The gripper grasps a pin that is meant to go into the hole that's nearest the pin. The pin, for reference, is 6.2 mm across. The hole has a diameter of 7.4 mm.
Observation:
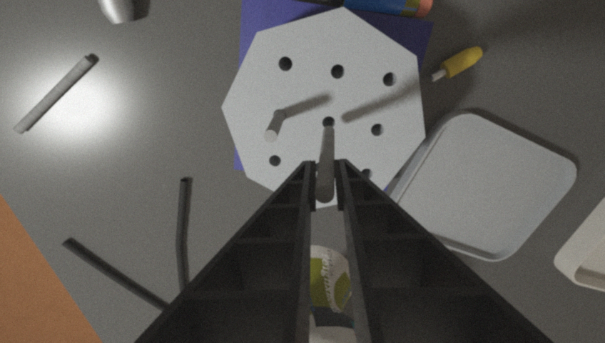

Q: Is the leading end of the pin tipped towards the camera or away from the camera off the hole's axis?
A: away
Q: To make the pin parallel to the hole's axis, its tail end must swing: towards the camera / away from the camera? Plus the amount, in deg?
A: away, 2 deg
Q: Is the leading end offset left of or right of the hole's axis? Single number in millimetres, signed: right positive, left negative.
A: -0.4
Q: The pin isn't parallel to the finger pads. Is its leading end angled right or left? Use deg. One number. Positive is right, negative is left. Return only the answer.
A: 3
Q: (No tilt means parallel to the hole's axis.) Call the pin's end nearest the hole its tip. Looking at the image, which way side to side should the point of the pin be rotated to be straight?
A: Left
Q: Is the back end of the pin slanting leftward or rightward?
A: It slants leftward.
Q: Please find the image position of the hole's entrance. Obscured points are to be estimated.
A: x=328, y=122
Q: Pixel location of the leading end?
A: x=328, y=131
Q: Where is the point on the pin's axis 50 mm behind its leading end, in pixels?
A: x=326, y=165
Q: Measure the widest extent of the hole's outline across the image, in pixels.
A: 13 px
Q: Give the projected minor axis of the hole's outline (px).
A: 13 px
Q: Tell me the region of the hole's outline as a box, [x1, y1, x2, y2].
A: [322, 116, 335, 129]
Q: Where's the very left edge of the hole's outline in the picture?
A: x=322, y=123
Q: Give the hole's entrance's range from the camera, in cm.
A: 18.0 cm
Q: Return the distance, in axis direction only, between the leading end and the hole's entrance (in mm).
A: 14.7 mm
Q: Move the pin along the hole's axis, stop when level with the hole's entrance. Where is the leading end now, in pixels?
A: x=328, y=123
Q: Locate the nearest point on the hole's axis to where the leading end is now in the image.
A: x=329, y=130
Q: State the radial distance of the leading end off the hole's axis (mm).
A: 0.7 mm
